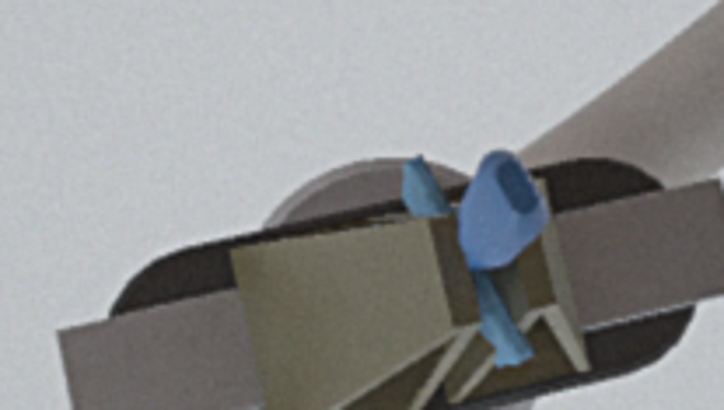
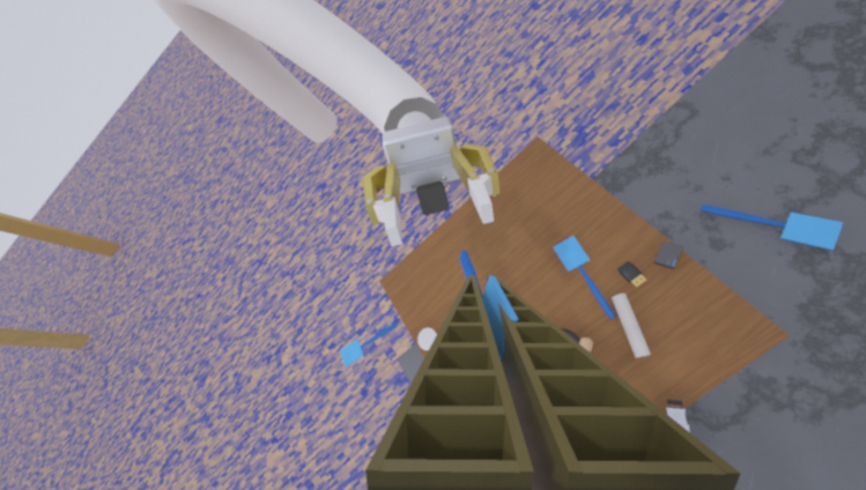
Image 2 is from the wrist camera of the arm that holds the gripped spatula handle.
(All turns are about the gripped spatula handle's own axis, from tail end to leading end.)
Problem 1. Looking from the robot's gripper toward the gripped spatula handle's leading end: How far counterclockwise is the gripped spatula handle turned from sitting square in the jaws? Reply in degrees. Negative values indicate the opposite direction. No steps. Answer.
-16

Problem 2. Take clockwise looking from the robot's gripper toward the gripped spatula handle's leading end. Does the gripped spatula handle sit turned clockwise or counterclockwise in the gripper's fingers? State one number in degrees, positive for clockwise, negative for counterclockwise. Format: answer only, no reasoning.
16

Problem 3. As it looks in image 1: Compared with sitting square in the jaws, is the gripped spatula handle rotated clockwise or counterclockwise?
counterclockwise
